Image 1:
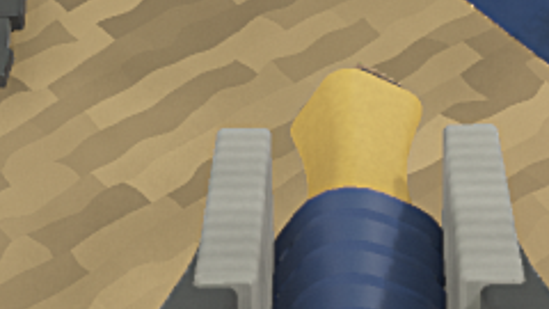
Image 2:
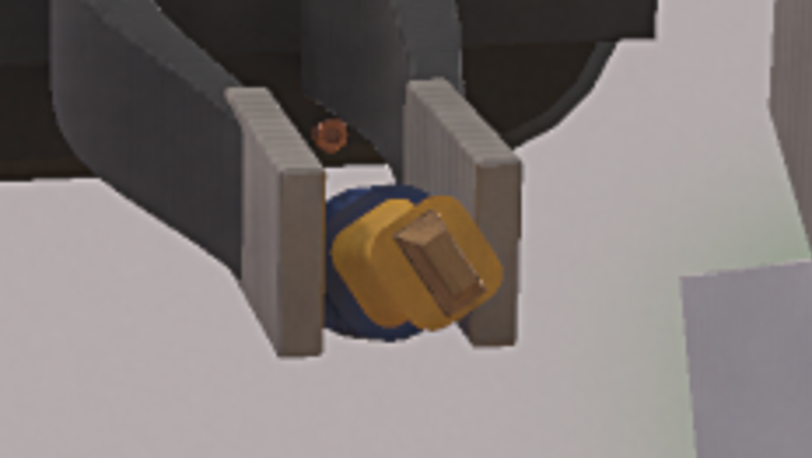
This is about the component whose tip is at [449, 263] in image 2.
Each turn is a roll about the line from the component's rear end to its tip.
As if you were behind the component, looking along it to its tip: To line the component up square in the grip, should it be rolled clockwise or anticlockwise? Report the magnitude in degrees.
anticlockwise, 31°
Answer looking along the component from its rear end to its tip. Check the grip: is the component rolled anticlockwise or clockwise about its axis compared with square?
clockwise
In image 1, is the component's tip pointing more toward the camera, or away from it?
away
